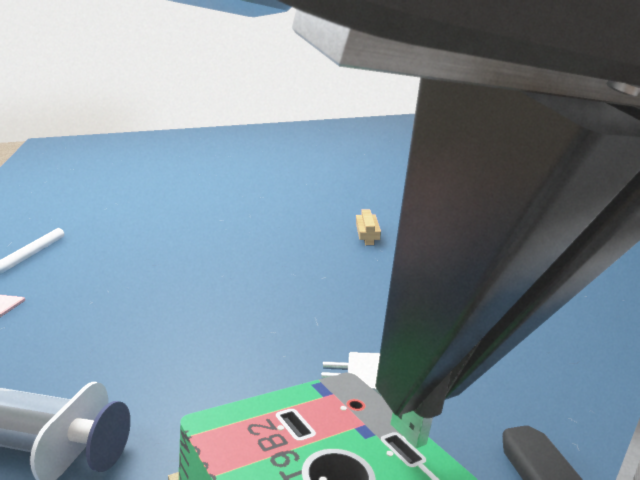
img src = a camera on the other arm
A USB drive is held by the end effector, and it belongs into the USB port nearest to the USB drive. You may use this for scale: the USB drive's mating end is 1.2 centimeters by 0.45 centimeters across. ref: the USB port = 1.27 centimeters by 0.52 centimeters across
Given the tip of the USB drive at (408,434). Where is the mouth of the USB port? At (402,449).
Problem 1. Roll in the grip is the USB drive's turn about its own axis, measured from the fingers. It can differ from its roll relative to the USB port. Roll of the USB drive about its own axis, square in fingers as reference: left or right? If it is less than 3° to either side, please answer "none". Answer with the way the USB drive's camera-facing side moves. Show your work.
Across its tip, its midline runs from (395,422) to (421,447)
Square in the fingers, that would run from (395,422) to (421,447)
So it's rolled about 0°
Answer: none

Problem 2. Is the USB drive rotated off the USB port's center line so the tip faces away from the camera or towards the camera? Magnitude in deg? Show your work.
If it were straight, the USB drive would be seen about 54° from end-on
It's seen about 53° from end-on
Its rear end leans 54 - 53 = 1° towards the camera, so its tip points away from the camera
Answer: 1° away

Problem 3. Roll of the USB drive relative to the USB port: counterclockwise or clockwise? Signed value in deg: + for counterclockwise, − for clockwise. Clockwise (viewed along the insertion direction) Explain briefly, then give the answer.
Across its tip, its midline runs from (395,422) to (421,447)
Matched to the USB port, that would run from (395,422) to (421,447)
So it's rolled about 0°
Answer: 0

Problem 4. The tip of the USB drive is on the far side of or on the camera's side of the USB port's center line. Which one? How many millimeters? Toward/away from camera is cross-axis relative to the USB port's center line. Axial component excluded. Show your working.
Tip at (408,434), USB port at (402,449)
Gap along the axis ≈ 7.5 mm
Pushed straight in, it lands at (404,454)
Its miss has a component of 5.5 px towards the camera
Scale that way ≈ 2.1 px/mm
Offset = 5.5 / 2.1 = 2.6 mm
Answer: 2.6 mm to the camera's side
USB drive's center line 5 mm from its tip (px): (410,420)
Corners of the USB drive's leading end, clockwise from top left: (389,424), (400,420), (427,445), (416,449)
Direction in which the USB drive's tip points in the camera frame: [-0.13, 0.94, 0.31]
